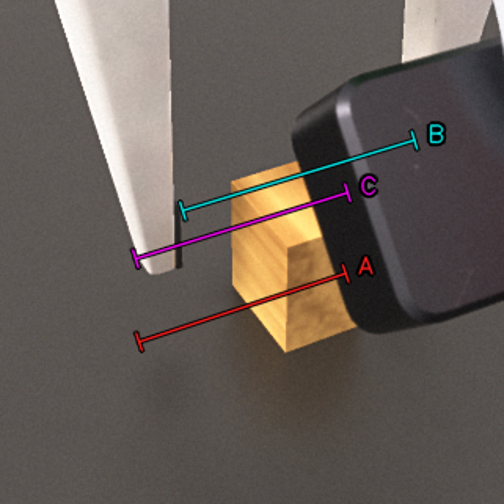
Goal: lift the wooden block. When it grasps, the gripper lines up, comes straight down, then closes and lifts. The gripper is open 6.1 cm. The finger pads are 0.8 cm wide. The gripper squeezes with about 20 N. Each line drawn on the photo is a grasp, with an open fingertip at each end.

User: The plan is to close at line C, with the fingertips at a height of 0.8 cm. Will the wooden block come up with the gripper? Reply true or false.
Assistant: false
